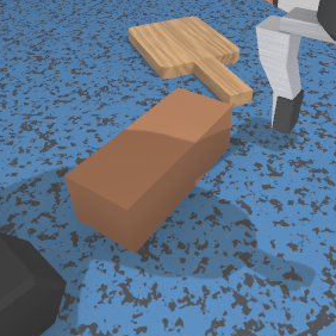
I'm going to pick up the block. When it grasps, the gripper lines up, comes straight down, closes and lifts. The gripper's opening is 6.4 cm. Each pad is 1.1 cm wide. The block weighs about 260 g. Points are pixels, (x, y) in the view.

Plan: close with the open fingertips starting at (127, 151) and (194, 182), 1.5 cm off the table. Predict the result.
It's held firmly, and lifts cleanly.
